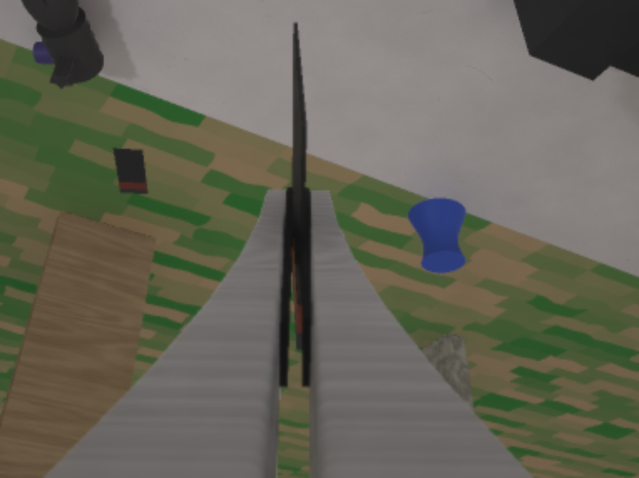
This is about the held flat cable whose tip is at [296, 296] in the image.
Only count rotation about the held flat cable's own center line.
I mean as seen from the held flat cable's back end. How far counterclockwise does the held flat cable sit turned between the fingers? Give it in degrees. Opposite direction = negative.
+4

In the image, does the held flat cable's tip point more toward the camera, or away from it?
away

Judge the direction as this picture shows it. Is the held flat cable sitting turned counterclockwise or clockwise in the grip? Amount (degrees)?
counterclockwise, 4°
